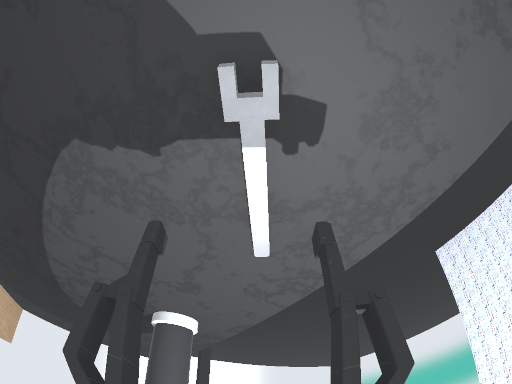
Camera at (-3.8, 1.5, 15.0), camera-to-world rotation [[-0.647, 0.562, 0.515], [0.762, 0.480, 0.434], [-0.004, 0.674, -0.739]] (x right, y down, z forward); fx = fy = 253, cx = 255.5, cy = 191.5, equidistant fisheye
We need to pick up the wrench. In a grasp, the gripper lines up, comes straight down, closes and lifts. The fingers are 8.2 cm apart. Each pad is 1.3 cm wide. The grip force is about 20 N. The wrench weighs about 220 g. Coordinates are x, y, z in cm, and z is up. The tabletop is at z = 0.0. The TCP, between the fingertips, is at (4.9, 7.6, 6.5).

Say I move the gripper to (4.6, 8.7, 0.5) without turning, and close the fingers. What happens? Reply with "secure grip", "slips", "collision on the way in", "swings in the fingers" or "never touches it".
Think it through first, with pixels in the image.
Open fingertips: (201, 170) and (313, 171)
Their height above the table: 0.5 cm
Way in: clear.
The fingers overlap it by 0.4 cm from their tips.
Width at the pads: 1.5 cm
Once gripped, the pads press on it head-on.
Weight: about 220 g
Center of mass: (256, 176), 0.7 cm horizontally from the middle of where it's gripped
The pads can hold that.
Answer: secure grip

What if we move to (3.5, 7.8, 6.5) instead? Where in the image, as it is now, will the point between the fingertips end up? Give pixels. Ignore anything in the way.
(258, 219)

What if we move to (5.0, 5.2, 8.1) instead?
(193, 238)
